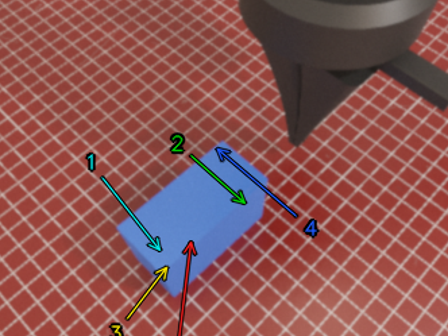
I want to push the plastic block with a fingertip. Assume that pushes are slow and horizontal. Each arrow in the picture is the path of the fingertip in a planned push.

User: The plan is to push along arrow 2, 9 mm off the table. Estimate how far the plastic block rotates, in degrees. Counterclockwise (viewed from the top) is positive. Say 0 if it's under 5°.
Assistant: -41
